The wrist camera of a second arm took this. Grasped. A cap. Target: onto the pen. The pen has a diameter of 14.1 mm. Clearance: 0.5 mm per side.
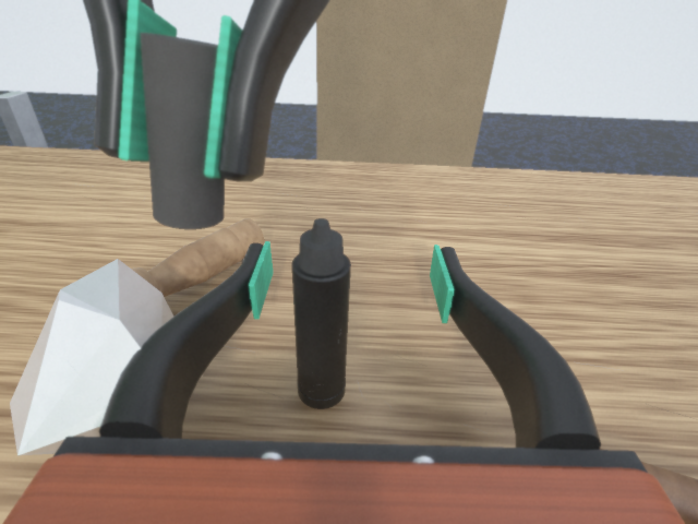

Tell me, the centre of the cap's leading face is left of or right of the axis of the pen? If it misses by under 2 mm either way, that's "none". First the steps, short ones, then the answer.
Bottom at (189, 216), pen at (321, 221)
Gap along the axis ≈ 4.4 mm
Pushed straight on, it lands at (192, 230)
Its miss has a component of 129.0 px left
Scale that way ≈ 3.66 px/mm
Offset = 129.0 / 3.66 = 35.2 mm
So: Left

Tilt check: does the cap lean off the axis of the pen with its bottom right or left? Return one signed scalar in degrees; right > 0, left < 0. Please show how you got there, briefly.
Bottom at (189, 216)
30 mm back along its center line: (186, 95)
If it were straight, that would be at (164, 95)
The difference has a component of 20.8 px right
At about 4.69 px/mm, that's 20.8 / 4.69 = 4.4 mm
Its back end leans asin(4.4 / 30) = 8° that way, so its bottom points left
So: -8

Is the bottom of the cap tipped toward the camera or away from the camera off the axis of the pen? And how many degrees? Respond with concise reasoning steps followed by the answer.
If it were straight, the cap would be seen about 64° from end-on
It's seen about 67° from end-on
Its back end leans 67 - 64 = 3° away from the camera, so its bottom points toward the camera
So: Toward, 3°
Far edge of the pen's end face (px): (320, 218)
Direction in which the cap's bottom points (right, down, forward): [-0.16, 0.87, 0.47]
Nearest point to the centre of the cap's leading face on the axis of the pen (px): (321, 207)
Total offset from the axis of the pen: 35.3 mm
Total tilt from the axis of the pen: 9°
